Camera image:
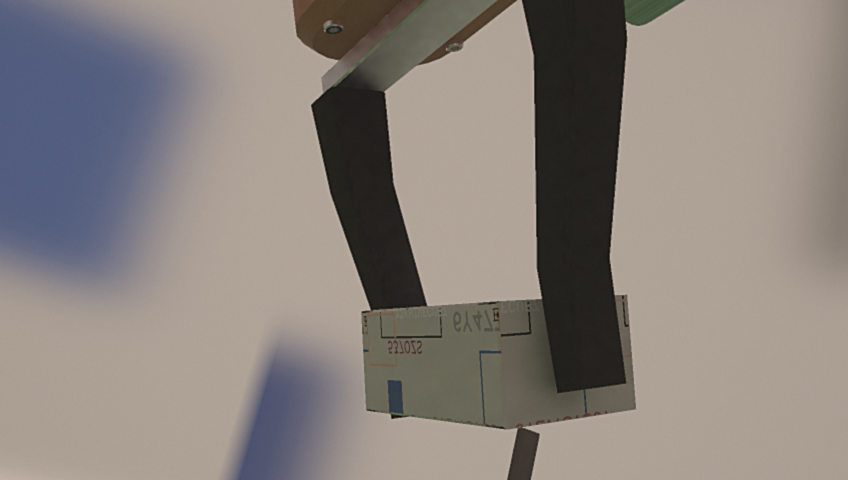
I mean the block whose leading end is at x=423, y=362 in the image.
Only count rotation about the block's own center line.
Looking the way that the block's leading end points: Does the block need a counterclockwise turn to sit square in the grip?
No

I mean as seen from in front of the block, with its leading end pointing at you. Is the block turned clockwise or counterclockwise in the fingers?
Clockwise
